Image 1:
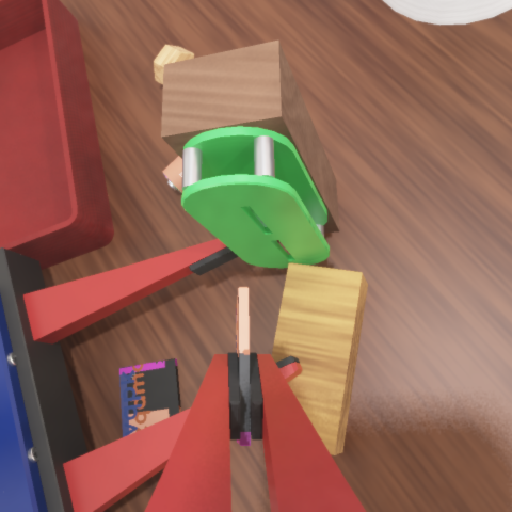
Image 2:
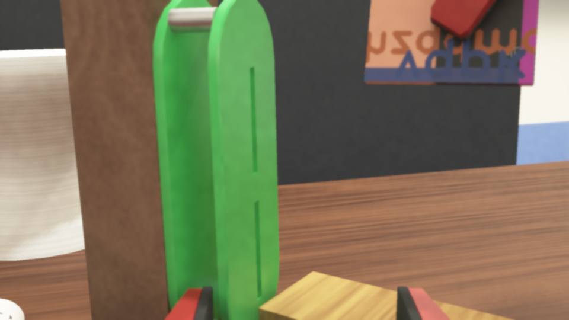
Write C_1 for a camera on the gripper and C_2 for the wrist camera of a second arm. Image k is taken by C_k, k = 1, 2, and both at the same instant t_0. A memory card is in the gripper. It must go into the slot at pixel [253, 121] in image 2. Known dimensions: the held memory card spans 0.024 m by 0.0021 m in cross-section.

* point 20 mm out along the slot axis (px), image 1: [259, 291]
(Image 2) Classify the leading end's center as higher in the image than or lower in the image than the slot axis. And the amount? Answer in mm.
20.7 mm higher
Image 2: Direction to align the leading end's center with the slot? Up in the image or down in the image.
down
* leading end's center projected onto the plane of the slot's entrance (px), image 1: [240, 194]
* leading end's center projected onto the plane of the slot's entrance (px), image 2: [253, 28]
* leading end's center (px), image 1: [241, 298]
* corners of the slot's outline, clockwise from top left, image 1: [240, 207], [249, 205], [273, 233], [264, 234]
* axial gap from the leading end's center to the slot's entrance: 26.3 mm
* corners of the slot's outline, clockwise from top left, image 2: [249, 67], [254, 66], [257, 172], [253, 174]
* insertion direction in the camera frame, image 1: [0.00, -0.95, 0.33]
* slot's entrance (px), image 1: [257, 221]
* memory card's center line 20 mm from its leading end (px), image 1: [242, 387]
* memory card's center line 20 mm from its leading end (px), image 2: [471, 23]
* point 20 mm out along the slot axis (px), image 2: [338, 124]
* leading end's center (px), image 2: [369, 25]
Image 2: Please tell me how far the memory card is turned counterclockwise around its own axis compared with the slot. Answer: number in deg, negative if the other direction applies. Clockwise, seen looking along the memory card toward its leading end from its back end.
-19
